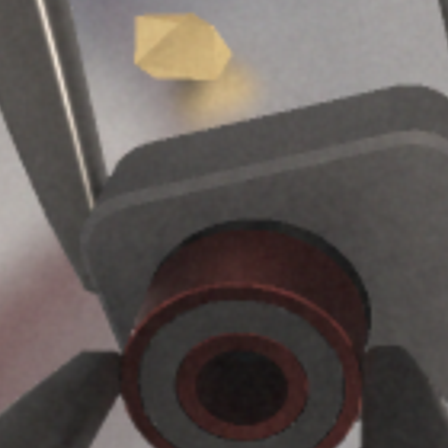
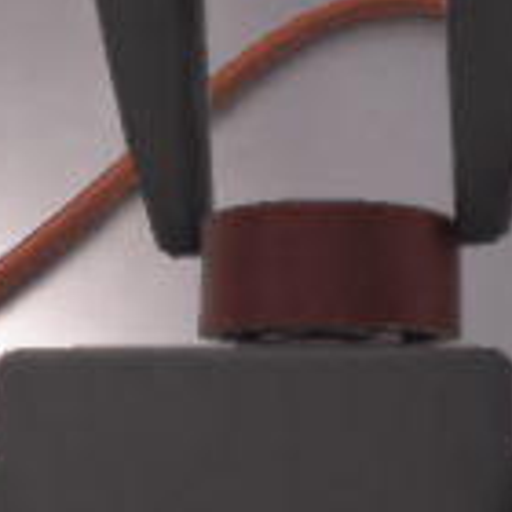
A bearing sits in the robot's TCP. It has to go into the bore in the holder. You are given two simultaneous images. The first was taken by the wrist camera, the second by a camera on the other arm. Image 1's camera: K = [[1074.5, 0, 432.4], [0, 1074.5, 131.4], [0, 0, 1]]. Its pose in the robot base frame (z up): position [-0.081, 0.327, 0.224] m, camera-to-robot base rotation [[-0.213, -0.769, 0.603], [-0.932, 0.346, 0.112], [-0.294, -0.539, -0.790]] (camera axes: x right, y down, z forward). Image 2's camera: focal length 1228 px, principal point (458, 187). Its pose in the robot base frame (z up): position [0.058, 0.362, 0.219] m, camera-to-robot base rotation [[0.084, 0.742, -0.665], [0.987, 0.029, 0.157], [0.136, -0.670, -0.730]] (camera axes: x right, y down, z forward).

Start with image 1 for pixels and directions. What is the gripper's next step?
It's lined up and straight, so push it straight in.
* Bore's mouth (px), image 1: (258, 318)
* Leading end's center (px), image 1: (254, 327)
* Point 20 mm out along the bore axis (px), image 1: (238, 423)
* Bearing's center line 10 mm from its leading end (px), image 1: (244, 378)
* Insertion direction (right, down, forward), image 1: [-0.04, -0.40, 0.92]
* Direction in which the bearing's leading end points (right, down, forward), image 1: [-0.04, -0.40, 0.92]
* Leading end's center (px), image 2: (331, 337)
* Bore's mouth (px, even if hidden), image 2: (329, 361)
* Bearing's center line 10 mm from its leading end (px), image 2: (333, 241)
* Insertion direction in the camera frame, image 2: [0.01, 0.98, -0.22]
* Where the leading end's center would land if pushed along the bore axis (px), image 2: (331, 361)
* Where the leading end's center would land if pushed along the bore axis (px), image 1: (256, 316)
